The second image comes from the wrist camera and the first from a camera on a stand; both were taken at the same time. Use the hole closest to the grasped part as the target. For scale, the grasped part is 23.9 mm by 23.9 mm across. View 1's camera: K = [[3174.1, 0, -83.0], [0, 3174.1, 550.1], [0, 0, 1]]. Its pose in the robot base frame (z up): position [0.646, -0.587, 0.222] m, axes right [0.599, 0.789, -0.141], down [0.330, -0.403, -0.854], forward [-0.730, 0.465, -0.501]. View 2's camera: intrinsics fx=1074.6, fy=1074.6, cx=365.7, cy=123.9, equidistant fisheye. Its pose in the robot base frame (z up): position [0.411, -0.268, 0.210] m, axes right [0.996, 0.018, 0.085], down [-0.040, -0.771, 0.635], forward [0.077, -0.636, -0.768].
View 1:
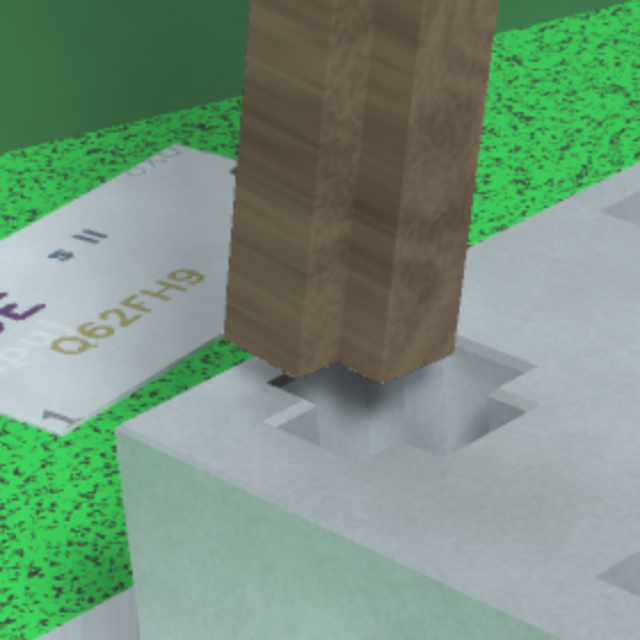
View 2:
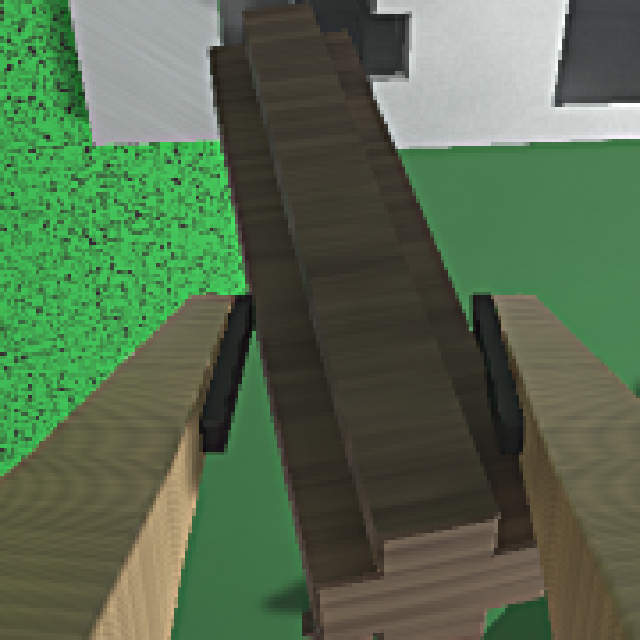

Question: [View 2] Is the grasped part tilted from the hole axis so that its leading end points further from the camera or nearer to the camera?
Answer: Further

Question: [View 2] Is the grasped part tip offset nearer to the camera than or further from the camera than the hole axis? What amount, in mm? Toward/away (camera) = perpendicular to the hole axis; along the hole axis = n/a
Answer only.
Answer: Nearer, 1 mm

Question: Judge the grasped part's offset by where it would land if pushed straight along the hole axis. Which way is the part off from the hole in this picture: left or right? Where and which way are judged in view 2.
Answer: left

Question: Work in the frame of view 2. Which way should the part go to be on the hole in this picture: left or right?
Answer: right

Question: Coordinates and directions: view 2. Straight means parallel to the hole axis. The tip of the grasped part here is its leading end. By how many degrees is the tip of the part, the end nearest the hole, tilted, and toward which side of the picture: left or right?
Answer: 7° to the left

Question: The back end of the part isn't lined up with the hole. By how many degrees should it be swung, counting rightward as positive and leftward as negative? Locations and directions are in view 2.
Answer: -7°
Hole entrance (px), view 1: (400, 393)
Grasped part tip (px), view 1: (337, 330)
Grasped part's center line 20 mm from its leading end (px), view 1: (354, 164)
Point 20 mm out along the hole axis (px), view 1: (388, 226)
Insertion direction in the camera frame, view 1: [0.14, 0.85, 0.50]
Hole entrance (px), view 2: (333, 49)
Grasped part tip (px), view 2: (279, 66)
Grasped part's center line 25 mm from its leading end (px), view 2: (302, 147)
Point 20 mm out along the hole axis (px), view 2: (340, 121)
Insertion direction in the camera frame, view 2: [-0.09, -0.64, 0.77]
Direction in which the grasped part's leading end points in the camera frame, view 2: [-0.21, -0.54, 0.82]
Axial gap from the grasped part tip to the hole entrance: 5 mm
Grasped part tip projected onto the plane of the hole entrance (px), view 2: (279, 50)
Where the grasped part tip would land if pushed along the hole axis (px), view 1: (340, 367)

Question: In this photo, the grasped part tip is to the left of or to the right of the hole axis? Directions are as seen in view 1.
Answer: Left

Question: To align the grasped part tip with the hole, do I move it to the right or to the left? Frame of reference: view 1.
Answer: Right
